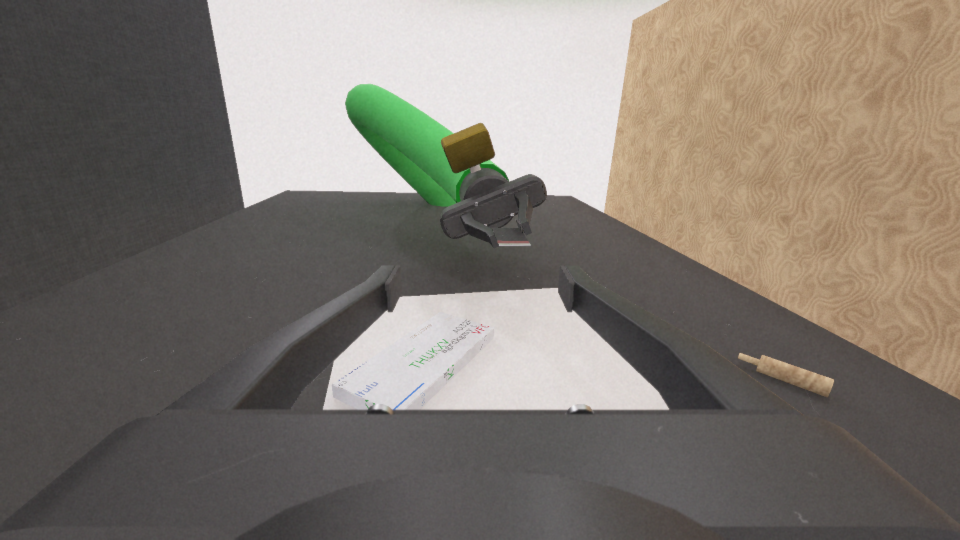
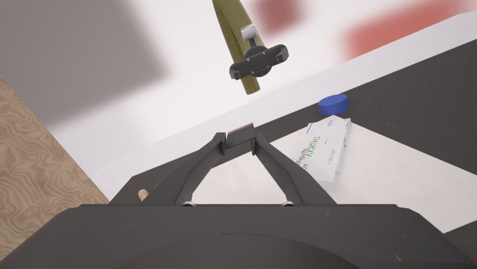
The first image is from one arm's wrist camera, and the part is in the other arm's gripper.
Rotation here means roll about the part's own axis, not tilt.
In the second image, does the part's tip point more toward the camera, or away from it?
away

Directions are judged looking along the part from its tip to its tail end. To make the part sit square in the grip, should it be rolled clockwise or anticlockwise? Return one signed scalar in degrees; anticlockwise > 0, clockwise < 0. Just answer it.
+23
